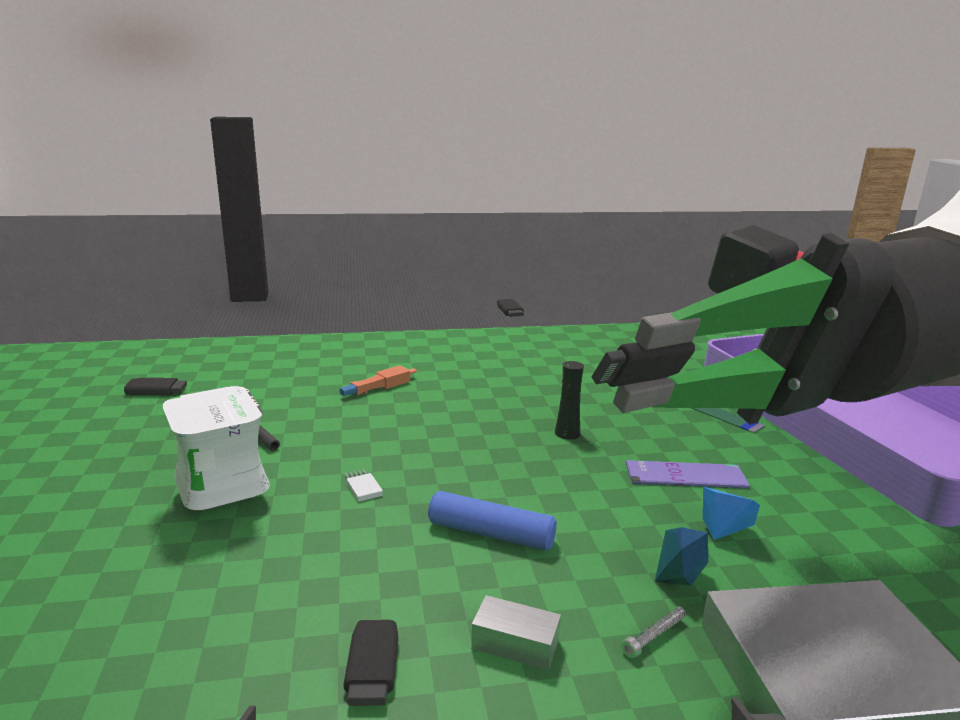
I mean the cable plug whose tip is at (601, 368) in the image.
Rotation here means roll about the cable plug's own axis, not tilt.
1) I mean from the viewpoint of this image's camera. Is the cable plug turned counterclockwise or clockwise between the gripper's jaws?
Clockwise
